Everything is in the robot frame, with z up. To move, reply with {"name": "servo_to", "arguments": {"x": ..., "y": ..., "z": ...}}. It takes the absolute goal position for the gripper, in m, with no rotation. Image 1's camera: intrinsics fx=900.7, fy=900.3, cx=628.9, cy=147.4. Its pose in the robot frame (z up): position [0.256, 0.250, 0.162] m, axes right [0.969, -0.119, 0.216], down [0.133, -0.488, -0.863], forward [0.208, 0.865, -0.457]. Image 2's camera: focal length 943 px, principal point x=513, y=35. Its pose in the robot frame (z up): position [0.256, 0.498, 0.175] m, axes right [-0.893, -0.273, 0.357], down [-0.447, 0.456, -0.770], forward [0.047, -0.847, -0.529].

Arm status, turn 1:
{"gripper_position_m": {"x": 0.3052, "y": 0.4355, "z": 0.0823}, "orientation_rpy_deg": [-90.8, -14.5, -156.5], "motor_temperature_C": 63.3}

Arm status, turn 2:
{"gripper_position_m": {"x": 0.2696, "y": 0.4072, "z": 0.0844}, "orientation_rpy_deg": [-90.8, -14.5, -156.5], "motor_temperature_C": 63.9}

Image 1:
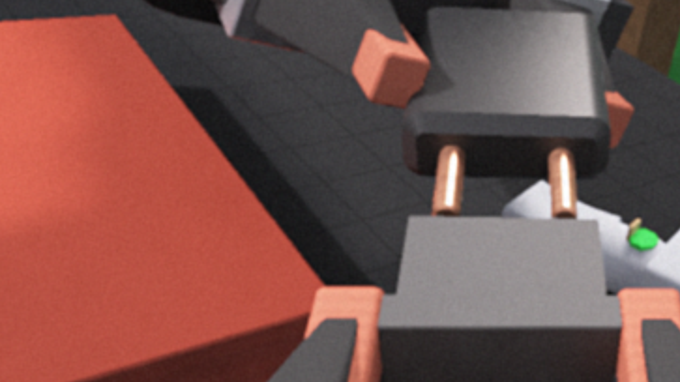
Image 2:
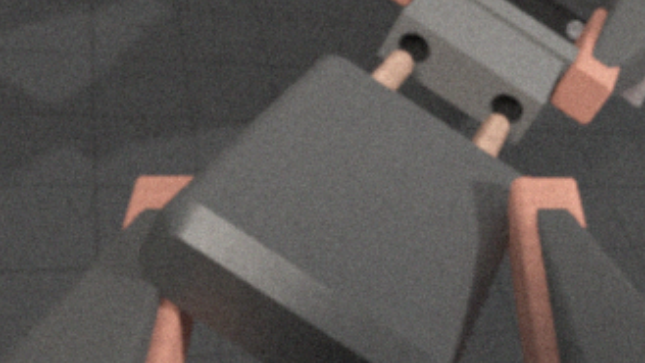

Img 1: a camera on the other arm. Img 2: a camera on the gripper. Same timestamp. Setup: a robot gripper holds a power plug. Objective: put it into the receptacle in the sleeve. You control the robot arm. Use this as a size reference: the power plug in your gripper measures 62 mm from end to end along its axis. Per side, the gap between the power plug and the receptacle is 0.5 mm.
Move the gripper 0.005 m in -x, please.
{"name": "servo_to", "arguments": {"x": 0.2646, "y": 0.4072, "z": 0.0844}}
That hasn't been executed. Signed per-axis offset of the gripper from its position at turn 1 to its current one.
{"x": -0.0356, "y": -0.0283, "z": 0.0021}
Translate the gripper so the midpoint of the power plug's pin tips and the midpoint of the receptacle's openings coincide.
{"name": "servo_to", "arguments": {"x": 0.2695, "y": 0.4014, "z": 0.0838}}
